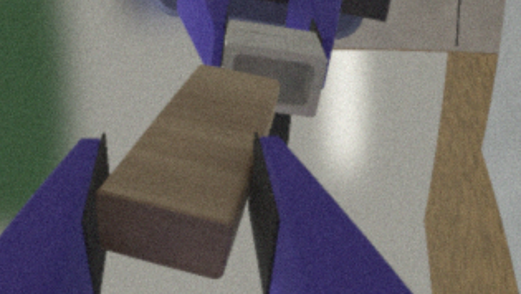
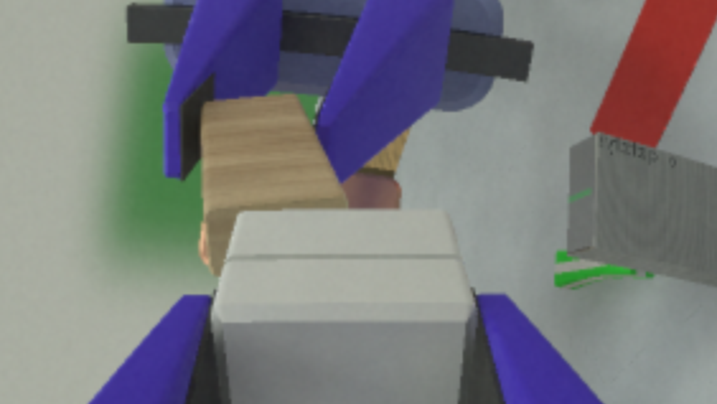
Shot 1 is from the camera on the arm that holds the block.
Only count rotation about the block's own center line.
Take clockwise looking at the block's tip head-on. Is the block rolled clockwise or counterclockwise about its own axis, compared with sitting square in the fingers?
counterclockwise

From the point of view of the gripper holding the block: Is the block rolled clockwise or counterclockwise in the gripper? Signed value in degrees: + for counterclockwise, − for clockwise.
-6
